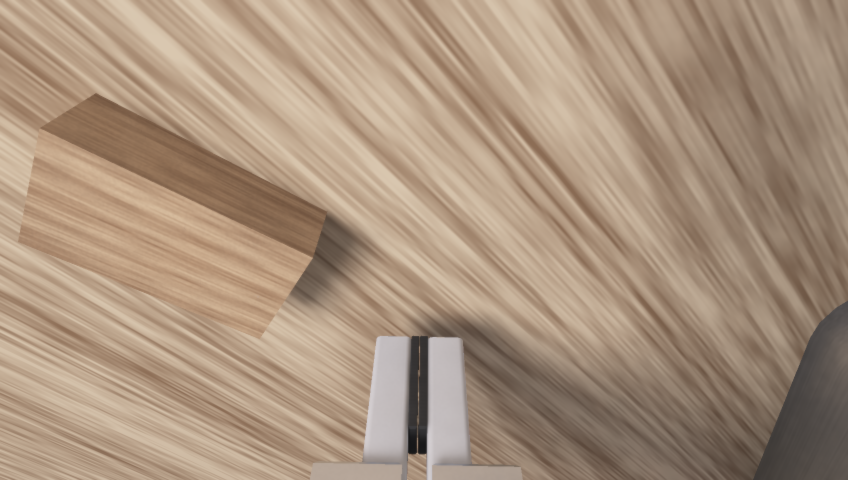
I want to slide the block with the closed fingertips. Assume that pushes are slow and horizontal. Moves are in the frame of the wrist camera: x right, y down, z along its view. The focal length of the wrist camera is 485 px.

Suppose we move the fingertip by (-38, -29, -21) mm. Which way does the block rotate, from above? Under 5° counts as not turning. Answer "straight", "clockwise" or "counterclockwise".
counterclockwise

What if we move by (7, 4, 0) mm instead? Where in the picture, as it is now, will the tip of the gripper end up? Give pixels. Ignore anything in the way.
(441, 360)

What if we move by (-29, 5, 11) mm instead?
(331, 357)
